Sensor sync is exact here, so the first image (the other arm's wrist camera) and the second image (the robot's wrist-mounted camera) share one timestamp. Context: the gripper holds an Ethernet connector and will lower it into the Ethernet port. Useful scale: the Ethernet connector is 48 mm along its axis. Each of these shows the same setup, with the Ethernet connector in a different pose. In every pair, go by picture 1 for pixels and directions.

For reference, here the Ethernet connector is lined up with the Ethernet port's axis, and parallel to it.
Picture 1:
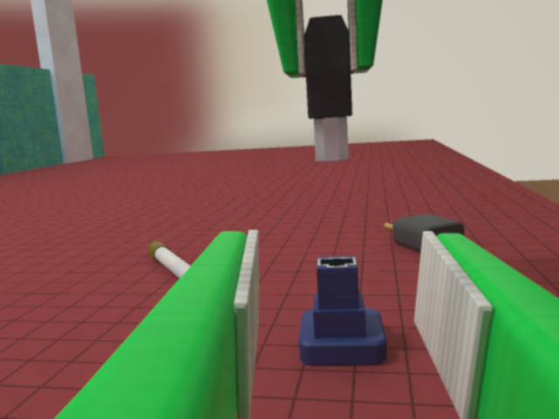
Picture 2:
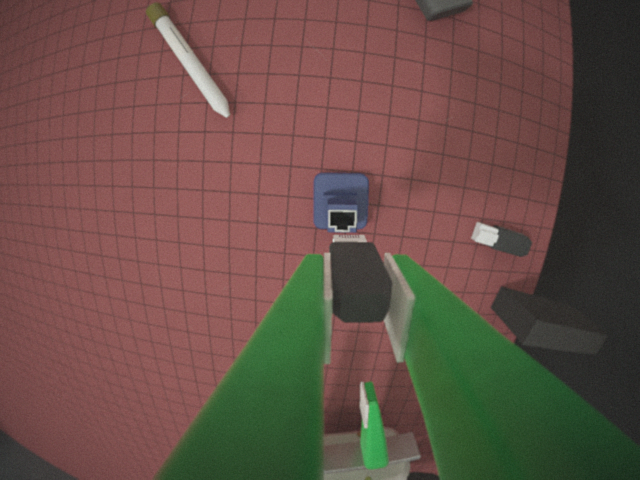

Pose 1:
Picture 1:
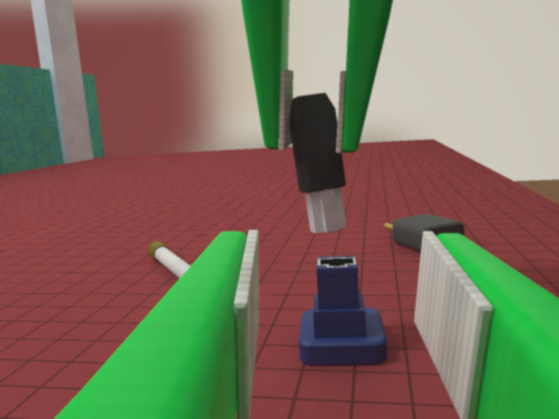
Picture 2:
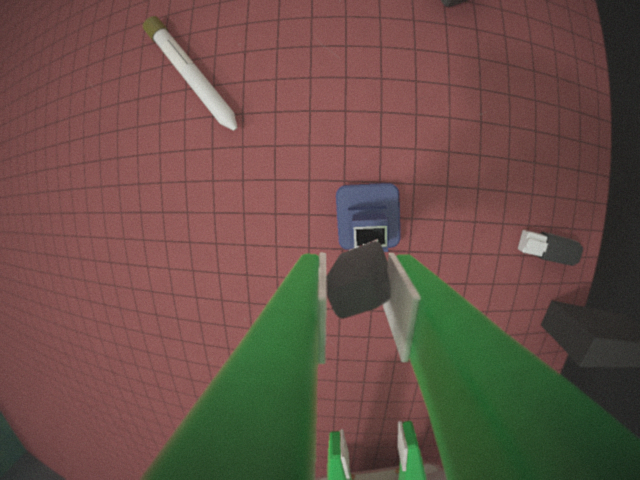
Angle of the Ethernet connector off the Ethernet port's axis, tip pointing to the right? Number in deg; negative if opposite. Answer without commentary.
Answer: 5.4
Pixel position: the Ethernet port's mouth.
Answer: (336,261)
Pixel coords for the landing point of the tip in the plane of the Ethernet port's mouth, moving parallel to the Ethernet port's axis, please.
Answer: (330,264)

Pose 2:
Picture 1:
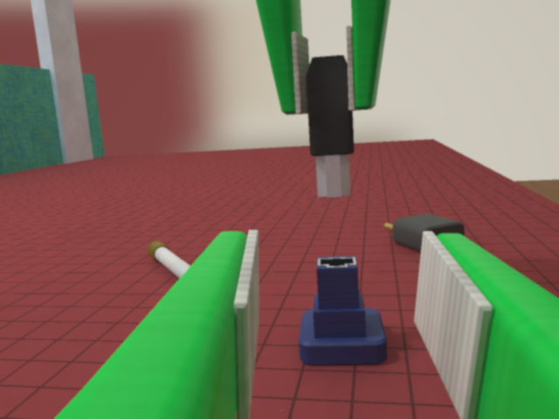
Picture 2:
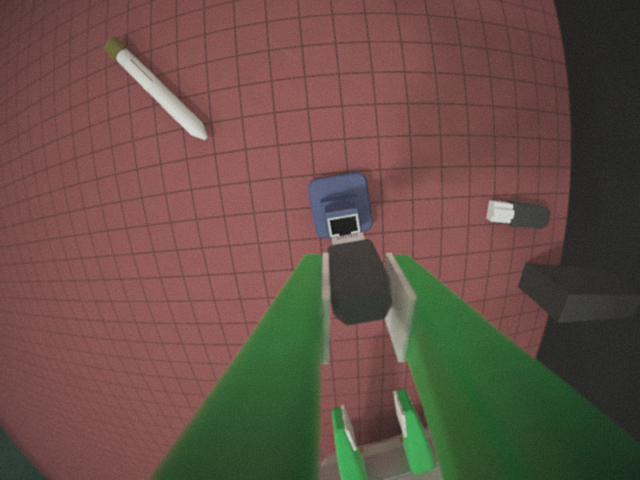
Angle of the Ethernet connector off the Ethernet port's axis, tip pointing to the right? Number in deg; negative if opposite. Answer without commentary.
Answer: 0.0
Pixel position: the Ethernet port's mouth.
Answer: (336,261)
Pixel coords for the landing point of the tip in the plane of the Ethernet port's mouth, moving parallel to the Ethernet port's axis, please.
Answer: (336,261)

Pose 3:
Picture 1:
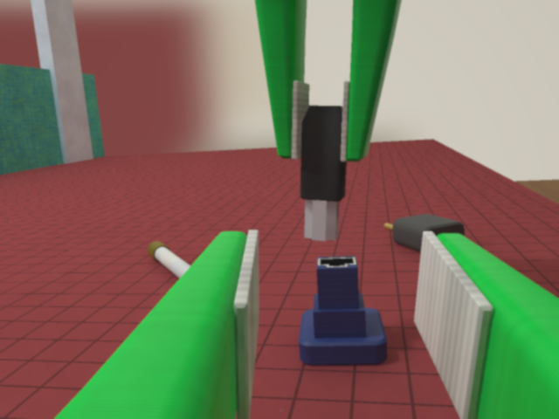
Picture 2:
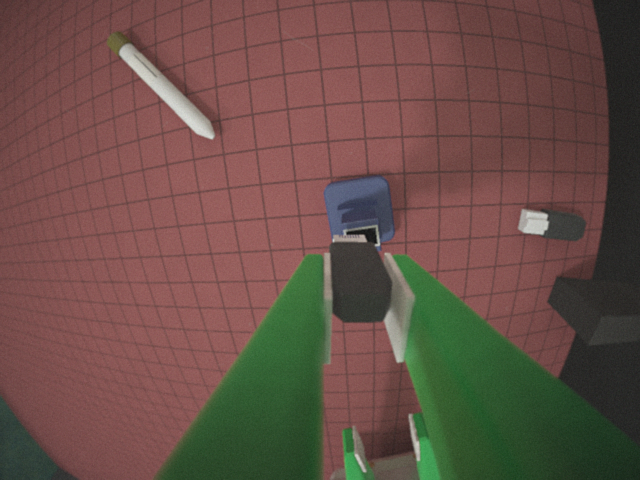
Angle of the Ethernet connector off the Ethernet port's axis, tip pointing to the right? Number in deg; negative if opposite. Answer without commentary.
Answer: -4.7
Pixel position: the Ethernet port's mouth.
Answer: (336,261)
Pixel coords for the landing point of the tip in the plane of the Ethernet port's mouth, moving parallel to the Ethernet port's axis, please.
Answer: (322,260)
